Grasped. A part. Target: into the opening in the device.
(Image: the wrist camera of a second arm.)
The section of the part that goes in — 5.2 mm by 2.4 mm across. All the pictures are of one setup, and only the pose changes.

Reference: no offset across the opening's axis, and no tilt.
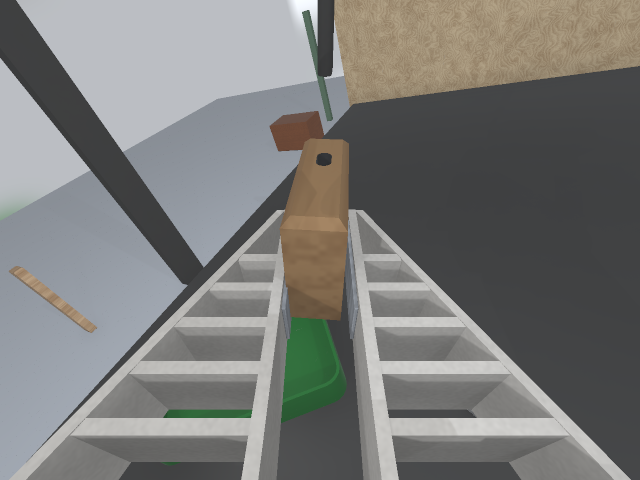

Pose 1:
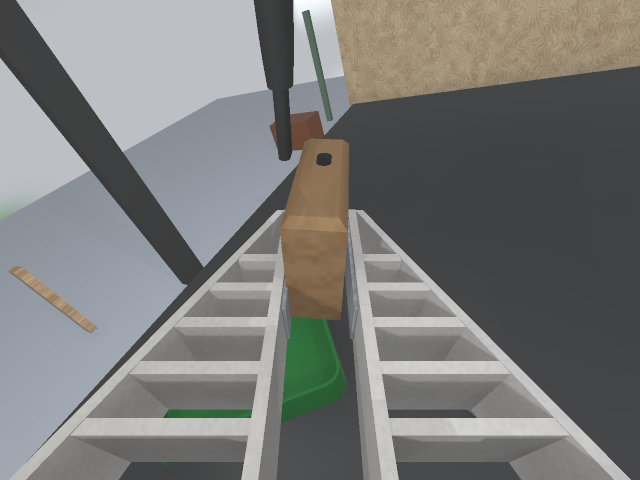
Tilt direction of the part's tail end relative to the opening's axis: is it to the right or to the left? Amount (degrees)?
0°
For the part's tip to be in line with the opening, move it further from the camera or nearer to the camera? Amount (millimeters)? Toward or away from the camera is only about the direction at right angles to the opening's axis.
0.6 mm nearer
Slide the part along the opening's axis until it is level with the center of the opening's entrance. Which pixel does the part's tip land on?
(285, 158)

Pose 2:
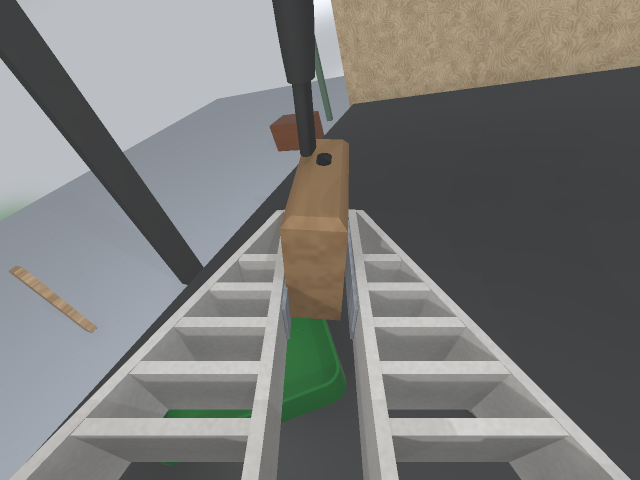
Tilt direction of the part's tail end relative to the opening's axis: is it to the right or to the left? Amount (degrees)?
4° left
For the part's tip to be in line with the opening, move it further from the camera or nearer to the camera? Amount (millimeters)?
0.5 mm further
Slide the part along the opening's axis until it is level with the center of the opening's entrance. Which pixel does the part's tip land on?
(308, 160)

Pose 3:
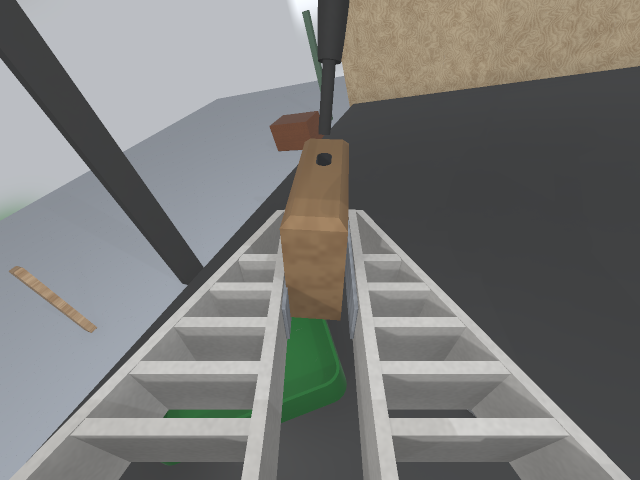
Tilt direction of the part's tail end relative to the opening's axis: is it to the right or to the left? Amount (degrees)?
3° right
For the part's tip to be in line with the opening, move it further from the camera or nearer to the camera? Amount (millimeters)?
4.1 mm nearer
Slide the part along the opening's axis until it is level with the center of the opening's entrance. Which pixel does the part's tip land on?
(324, 150)

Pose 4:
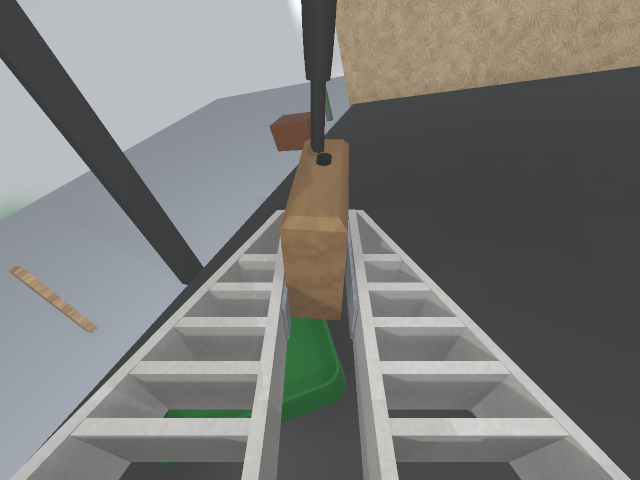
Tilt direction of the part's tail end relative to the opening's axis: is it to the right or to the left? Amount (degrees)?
1° right
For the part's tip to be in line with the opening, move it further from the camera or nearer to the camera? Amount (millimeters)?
3.1 mm nearer
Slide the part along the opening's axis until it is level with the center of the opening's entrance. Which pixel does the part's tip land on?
(317, 152)

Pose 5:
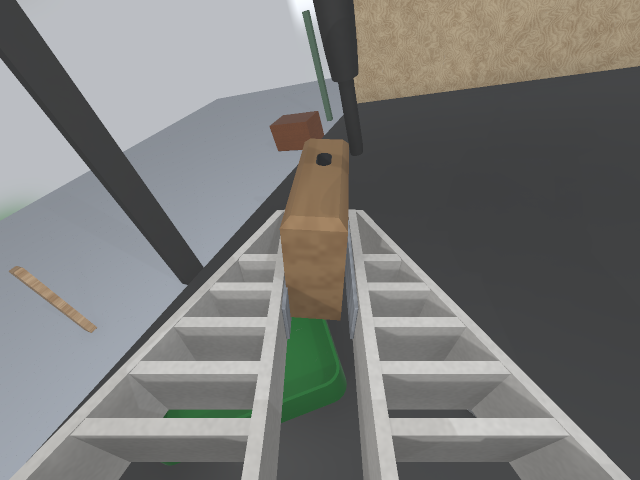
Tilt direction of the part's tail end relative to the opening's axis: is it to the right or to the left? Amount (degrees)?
13° left
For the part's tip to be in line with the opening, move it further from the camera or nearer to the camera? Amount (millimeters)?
2.0 mm further
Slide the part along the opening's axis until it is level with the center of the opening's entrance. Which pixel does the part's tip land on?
(355, 164)

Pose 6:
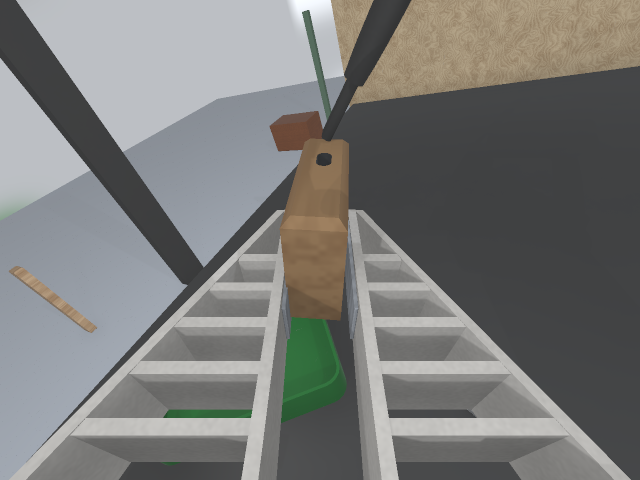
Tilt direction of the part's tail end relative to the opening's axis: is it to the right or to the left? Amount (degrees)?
24° right
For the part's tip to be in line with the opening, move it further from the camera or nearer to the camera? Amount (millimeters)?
10.4 mm nearer
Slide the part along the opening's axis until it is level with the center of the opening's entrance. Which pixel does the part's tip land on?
(326, 138)

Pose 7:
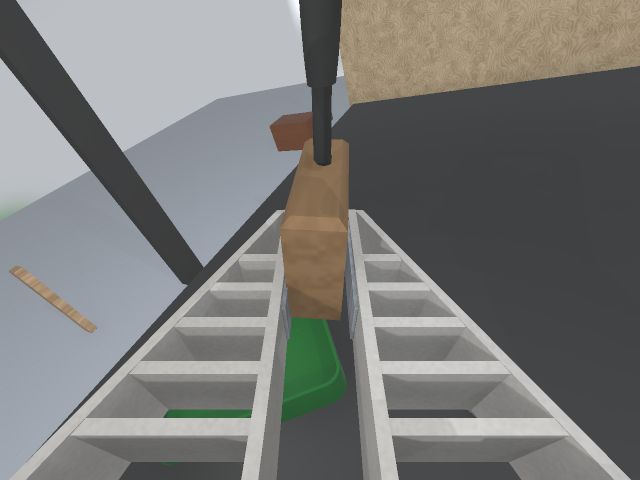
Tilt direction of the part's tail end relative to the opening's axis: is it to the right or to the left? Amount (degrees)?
1° left
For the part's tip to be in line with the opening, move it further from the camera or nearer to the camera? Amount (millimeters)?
2.9 mm further
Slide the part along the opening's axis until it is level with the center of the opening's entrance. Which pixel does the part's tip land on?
(322, 165)
